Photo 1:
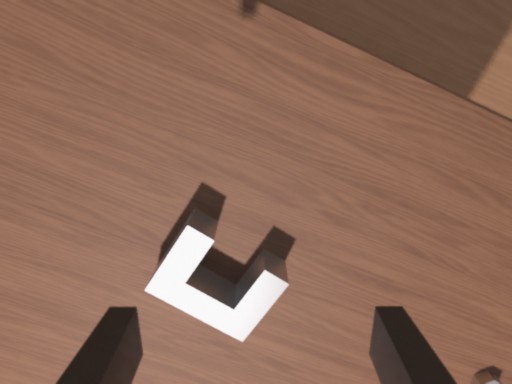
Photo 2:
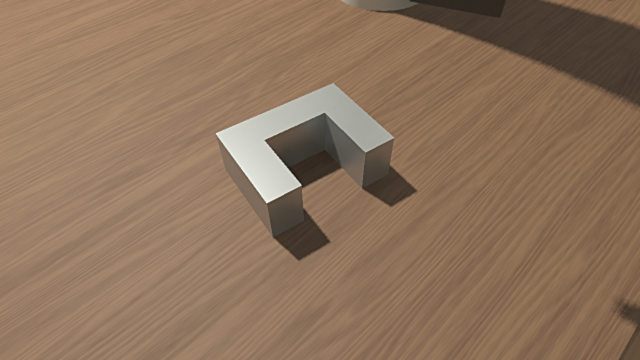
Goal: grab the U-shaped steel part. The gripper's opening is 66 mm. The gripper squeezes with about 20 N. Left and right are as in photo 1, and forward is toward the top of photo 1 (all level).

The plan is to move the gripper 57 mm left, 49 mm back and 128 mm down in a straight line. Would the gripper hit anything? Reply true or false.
false
